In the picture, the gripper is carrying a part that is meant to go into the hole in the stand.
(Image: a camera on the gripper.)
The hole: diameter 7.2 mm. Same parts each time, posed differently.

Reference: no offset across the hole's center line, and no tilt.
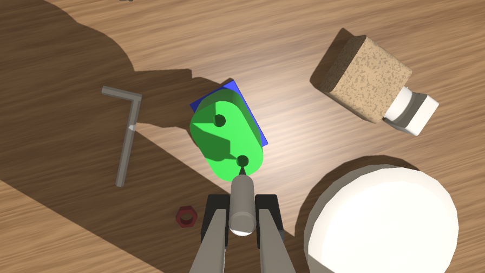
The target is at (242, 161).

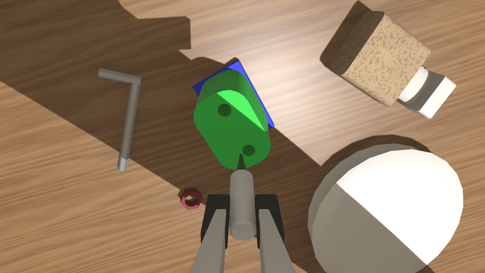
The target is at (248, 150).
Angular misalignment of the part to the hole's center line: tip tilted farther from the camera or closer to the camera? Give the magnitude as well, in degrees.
closer, 2°
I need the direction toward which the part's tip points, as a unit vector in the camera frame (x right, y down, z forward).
[-0.02, -0.48, 0.88]

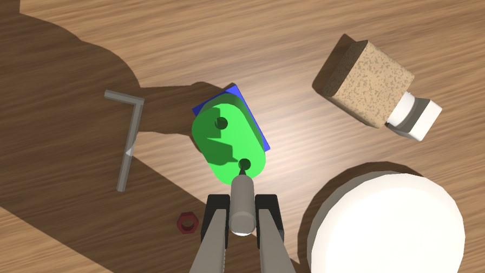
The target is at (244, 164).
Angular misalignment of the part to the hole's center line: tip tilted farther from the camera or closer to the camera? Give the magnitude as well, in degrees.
closer, 2°
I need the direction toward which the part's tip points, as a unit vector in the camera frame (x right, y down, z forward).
[0.00, -0.31, 0.95]

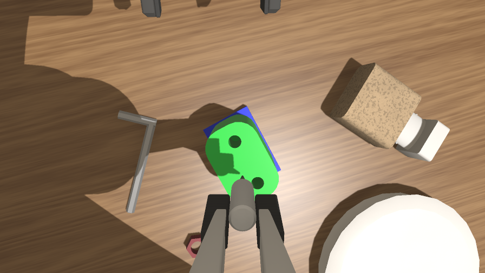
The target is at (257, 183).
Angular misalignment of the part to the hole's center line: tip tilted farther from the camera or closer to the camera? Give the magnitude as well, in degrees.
0°
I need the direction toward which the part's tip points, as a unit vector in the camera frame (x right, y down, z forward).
[0.00, -0.17, 0.98]

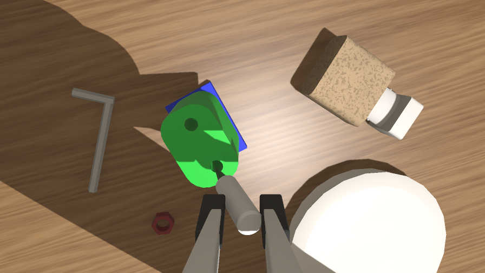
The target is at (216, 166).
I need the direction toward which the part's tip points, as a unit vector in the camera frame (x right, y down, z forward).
[-0.31, -0.30, 0.90]

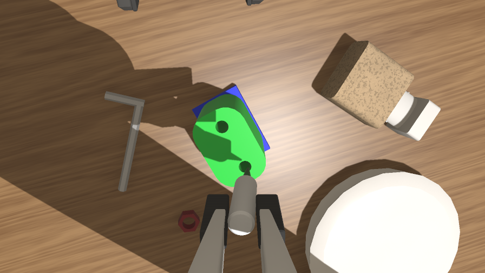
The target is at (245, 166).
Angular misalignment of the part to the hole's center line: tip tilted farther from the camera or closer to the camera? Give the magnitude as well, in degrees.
farther, 1°
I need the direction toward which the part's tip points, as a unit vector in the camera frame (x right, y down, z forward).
[0.06, -0.29, 0.95]

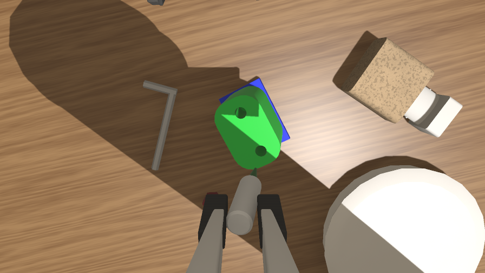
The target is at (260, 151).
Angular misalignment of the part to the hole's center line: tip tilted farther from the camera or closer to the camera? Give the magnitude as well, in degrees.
0°
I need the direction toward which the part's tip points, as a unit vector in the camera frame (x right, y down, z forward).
[0.15, -0.29, 0.95]
